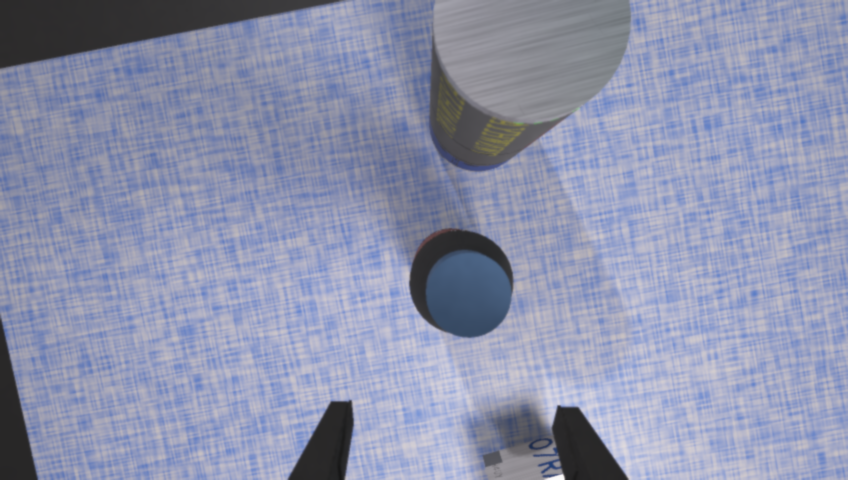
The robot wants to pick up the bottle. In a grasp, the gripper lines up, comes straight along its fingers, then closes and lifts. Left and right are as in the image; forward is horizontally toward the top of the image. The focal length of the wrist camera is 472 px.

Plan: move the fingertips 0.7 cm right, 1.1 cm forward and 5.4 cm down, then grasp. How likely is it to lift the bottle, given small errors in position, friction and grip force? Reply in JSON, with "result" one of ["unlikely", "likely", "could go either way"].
{"result": "unlikely"}

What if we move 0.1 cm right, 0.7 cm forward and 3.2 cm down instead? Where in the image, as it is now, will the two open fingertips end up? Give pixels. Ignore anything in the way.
(368, 359) and (532, 363)

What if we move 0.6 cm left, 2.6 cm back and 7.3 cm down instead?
(364, 404) and (497, 407)

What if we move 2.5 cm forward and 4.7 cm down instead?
(370, 303) and (522, 307)

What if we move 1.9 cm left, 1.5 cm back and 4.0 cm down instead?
(319, 407) and (476, 411)

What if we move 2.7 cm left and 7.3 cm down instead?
(318, 347) and (452, 351)

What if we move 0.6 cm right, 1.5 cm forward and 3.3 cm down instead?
(381, 337) and (545, 341)

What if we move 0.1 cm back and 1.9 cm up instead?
(342, 445) and (573, 451)
